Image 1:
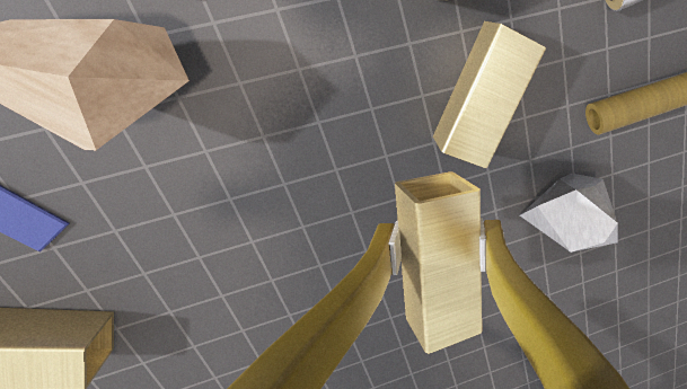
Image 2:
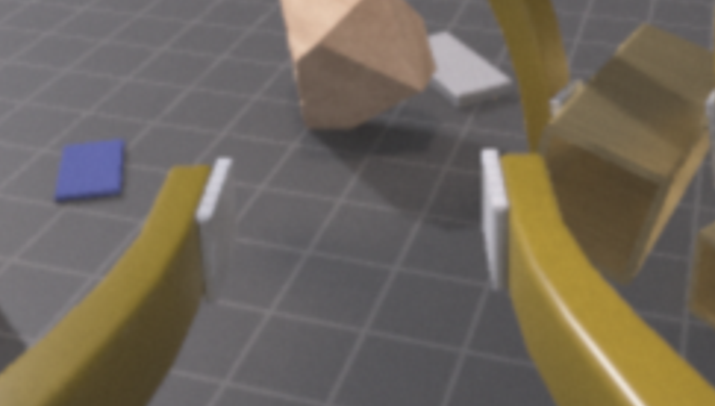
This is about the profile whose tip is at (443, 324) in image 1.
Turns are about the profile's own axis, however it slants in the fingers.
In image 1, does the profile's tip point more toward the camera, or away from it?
Away
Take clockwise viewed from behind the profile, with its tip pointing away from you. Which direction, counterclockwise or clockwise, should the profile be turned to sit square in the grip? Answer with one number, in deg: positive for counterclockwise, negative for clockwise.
-26
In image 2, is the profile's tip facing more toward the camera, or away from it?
Toward
